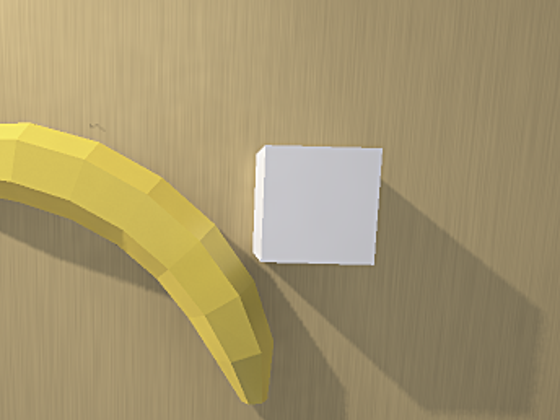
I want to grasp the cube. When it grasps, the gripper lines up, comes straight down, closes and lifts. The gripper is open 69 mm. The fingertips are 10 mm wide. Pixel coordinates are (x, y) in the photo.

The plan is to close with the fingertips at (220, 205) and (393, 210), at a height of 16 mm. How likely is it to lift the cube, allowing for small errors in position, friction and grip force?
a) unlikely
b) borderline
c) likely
c
